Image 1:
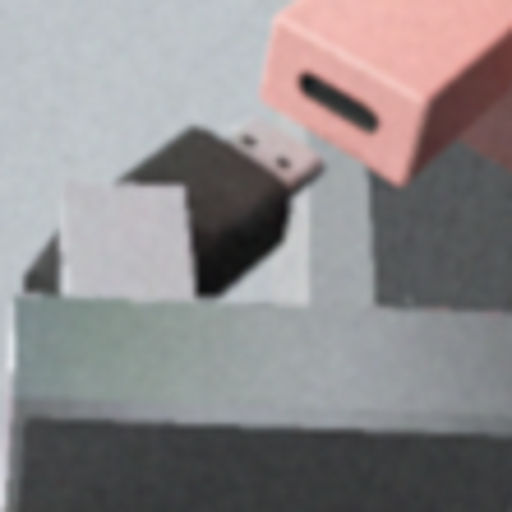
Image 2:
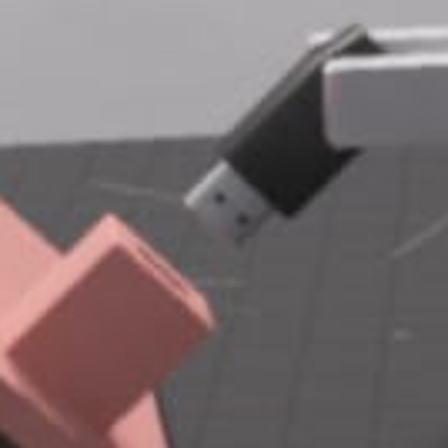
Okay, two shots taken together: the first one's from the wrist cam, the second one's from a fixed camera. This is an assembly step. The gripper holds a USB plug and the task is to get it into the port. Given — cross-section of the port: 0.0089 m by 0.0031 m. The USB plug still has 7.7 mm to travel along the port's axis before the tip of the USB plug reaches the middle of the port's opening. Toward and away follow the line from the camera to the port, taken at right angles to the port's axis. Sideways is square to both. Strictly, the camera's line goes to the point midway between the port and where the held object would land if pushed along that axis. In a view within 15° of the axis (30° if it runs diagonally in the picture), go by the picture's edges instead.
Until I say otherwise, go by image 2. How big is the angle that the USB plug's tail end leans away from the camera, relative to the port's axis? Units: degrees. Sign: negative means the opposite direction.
0
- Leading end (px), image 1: [287, 144]
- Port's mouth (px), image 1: [337, 102]
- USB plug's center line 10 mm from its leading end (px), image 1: [214, 201]
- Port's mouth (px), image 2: [162, 271]
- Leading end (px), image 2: [209, 225]
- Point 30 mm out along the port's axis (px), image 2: [349, 90]
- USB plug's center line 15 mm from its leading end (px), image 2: [302, 134]
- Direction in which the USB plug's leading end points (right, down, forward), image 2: [-0.71, 0.69, 0.14]
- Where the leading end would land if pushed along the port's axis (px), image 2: [162, 271]
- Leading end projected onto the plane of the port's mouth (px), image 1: [337, 103]
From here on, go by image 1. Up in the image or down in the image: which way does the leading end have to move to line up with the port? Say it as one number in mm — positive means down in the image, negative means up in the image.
0.0
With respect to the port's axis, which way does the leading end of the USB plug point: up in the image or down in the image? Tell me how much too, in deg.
1° down
